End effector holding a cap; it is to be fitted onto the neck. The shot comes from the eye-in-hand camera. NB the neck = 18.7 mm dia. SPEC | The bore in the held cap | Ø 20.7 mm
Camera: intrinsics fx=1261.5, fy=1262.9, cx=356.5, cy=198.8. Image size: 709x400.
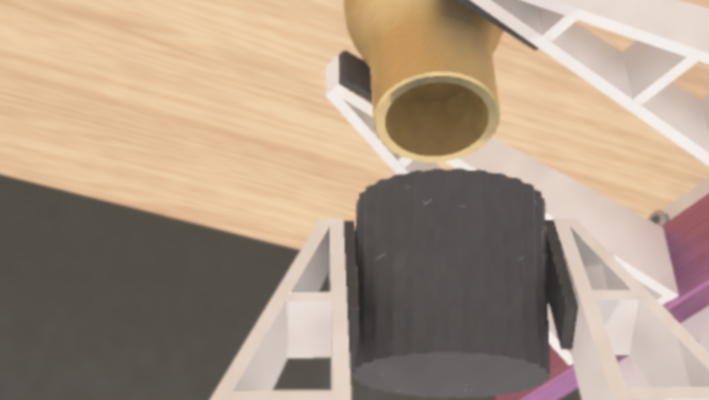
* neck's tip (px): (436, 120)
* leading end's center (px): (450, 204)
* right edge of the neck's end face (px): (500, 114)
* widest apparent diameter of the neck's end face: 127 px
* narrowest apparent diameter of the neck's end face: 90 px
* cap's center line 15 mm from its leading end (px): (450, 308)
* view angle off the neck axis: 45°
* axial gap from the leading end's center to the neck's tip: 16.4 mm
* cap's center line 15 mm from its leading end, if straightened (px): (458, 290)
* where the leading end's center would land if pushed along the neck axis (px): (441, 120)
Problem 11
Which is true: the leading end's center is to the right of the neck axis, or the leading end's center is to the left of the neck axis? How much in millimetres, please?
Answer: 0.7 mm right
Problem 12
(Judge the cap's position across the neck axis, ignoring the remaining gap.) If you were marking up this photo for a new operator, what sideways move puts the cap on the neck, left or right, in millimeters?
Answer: Left, 0.7 mm
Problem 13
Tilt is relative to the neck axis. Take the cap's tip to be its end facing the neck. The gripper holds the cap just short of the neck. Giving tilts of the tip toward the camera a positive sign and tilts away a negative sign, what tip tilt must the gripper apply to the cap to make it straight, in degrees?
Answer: -20°
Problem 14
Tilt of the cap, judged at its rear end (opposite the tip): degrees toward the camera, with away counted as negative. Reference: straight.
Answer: -20°
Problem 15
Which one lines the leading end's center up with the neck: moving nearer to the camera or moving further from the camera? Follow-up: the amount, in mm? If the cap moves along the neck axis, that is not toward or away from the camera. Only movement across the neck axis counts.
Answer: 0.1 mm nearer
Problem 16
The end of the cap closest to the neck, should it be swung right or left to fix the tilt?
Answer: It should be swung left.
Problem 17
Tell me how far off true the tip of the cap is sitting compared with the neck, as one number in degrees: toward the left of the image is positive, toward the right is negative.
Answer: -5°
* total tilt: 21°
